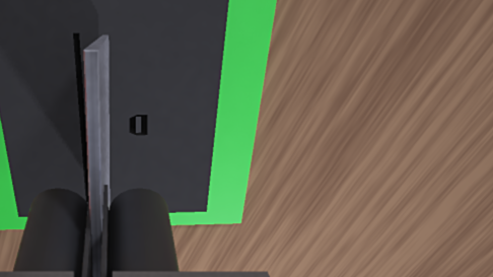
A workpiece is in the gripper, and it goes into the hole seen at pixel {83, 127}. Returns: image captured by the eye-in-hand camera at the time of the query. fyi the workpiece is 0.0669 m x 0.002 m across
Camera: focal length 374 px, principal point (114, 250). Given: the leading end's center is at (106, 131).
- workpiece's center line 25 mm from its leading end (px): (105, 149)
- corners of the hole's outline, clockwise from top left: (72, 34), (79, 34), (91, 201), (85, 201)
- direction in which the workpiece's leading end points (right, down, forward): [0.00, -0.52, 0.86]
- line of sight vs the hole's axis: 14 degrees
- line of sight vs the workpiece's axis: 13 degrees
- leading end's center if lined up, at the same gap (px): (81, 130)
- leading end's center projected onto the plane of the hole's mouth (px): (107, 127)

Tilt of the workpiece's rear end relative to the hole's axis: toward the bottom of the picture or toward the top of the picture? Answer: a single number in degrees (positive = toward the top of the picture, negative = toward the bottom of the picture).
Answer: 0

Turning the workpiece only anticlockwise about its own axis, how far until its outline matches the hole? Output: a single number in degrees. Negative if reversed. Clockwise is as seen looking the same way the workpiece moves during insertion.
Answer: 2

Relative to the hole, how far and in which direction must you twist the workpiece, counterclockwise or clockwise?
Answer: Twist it 2° counterclockwise.

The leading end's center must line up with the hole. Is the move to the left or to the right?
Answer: left

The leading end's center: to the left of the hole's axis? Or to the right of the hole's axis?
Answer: right
